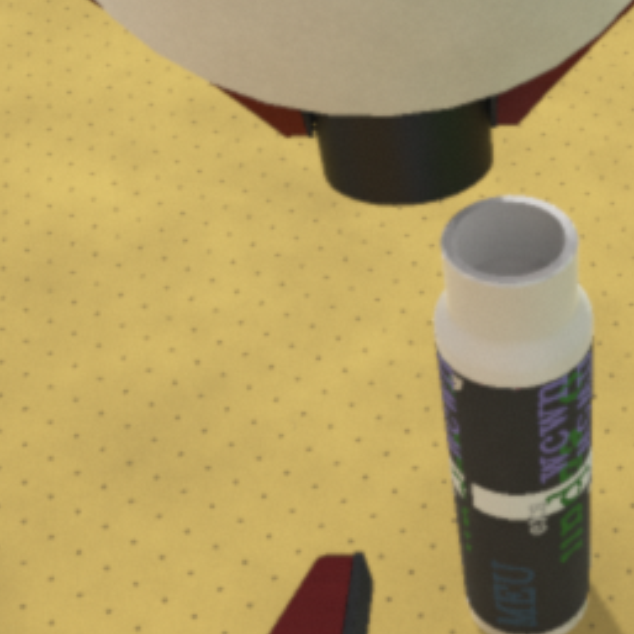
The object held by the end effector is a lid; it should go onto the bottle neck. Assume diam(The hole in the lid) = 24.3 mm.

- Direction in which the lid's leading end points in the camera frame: [0.02, 0.74, 0.67]
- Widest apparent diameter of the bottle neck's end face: 132 px
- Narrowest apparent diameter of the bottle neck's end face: 87 px
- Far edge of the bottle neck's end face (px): (504, 195)
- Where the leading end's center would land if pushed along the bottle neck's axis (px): (414, 202)
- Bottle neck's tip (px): (509, 238)
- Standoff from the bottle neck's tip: 8 mm

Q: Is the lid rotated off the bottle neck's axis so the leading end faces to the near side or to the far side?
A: Near side

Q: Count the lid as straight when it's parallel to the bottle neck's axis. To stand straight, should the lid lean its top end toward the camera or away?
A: toward
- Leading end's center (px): (409, 163)
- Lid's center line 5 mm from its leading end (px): (405, 136)

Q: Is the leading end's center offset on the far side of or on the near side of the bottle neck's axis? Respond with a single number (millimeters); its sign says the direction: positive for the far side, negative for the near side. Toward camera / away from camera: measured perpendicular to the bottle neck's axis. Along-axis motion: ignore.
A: 11

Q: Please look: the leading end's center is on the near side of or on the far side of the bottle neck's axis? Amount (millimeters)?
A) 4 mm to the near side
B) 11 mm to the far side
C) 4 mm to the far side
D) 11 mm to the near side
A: B
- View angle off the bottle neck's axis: 49°
